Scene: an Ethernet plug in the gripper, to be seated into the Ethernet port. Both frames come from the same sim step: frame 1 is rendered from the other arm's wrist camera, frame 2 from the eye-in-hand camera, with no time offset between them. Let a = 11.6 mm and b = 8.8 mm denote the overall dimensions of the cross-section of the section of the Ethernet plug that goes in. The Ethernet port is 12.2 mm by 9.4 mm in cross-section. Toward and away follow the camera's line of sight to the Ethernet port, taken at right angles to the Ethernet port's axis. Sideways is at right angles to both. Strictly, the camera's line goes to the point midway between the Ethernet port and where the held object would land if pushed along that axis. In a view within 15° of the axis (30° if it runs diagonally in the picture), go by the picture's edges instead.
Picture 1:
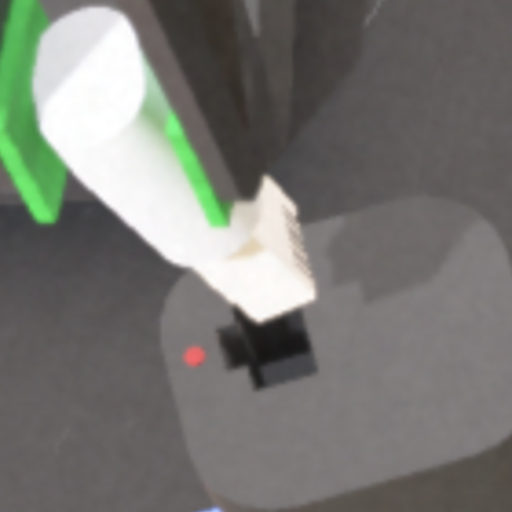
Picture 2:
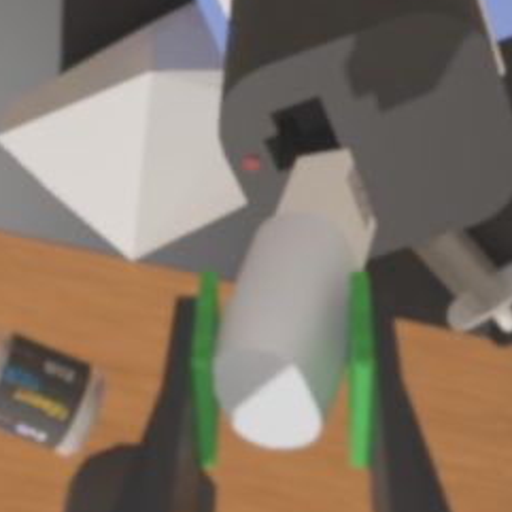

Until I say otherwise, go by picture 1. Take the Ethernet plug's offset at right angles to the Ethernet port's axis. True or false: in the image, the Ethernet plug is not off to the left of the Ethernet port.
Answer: True
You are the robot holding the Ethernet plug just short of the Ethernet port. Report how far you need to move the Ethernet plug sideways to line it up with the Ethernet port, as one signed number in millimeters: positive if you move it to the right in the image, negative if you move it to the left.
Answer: -3 mm
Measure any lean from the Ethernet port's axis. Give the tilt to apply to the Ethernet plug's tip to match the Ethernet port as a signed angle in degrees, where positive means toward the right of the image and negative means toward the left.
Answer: -14°
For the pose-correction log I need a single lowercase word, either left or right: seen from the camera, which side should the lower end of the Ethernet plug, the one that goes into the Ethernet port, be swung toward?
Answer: left
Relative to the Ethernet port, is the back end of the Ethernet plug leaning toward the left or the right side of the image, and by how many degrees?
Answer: Toward the left side, 14 degrees
